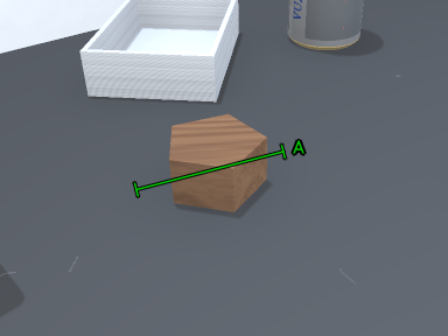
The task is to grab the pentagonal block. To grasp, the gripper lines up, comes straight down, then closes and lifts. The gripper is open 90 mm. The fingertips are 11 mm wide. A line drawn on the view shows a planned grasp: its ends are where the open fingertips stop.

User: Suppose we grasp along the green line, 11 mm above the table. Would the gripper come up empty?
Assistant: No
